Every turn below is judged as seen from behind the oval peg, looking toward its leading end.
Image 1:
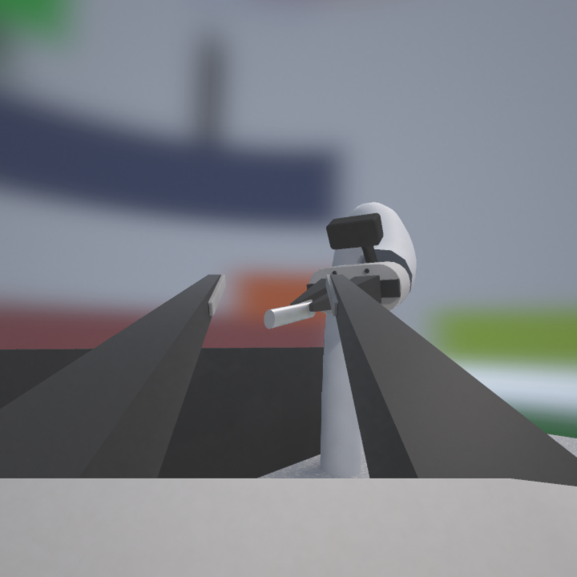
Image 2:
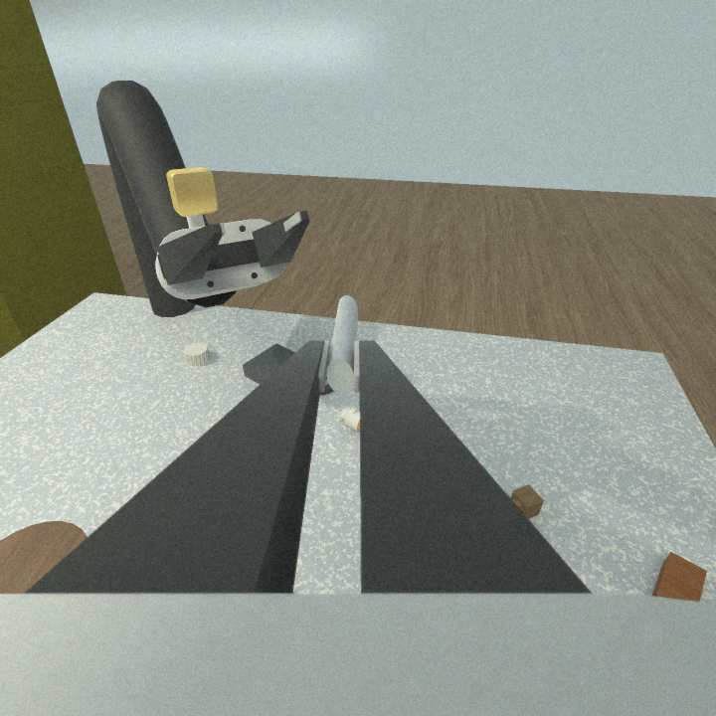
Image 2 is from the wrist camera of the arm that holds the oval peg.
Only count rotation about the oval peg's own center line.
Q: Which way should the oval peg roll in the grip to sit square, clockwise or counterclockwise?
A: Clockwise
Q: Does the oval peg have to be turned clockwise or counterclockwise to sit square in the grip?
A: Clockwise
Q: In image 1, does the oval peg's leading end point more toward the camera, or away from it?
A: Toward
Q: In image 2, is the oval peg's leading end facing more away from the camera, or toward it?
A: Away
